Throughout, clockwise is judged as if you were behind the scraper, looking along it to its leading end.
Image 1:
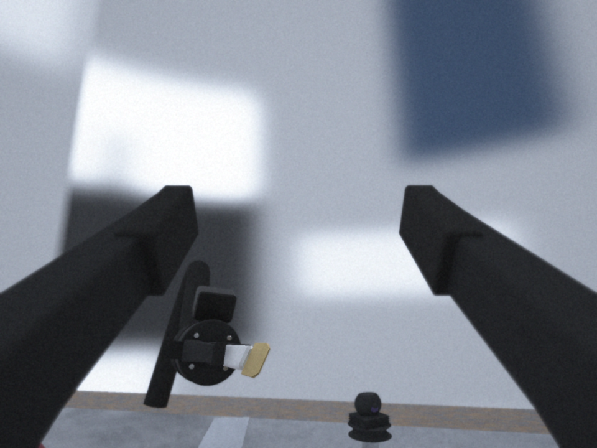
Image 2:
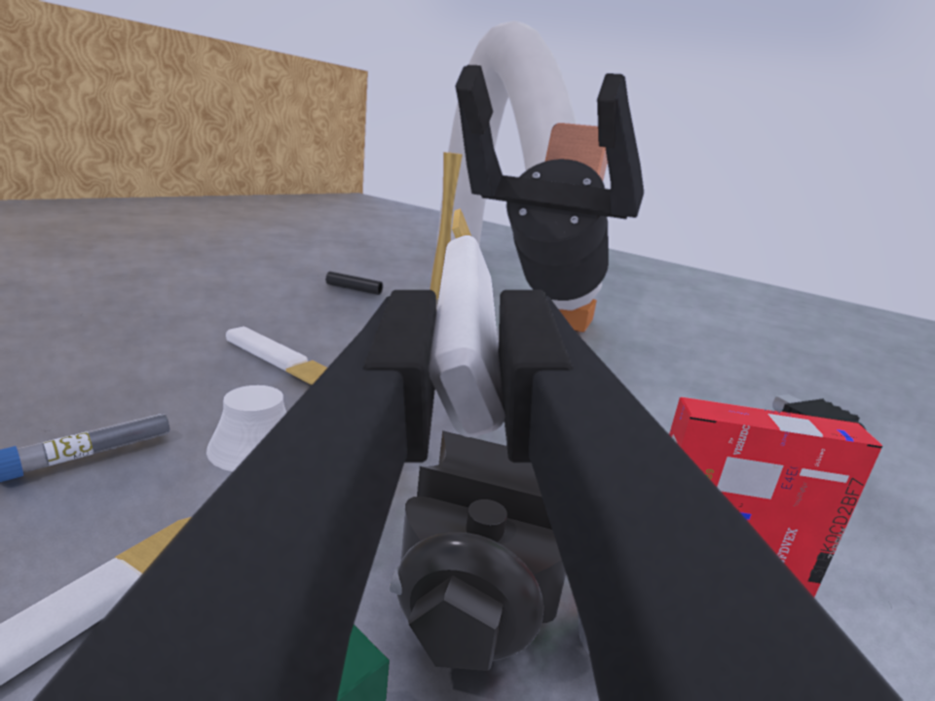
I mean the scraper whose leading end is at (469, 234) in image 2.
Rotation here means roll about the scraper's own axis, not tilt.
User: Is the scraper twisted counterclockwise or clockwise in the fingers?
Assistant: counterclockwise

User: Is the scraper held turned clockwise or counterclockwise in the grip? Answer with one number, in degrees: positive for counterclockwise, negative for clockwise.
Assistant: 21
